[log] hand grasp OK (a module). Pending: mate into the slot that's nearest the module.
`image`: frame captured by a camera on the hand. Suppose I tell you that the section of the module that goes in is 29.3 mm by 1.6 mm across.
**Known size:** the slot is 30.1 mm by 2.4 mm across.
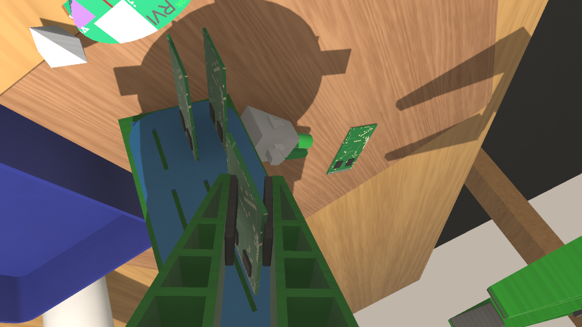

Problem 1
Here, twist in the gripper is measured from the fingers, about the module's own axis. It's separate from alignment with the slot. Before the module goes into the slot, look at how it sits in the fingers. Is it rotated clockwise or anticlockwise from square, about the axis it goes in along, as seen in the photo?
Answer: It's rotated anticlockwise from square.
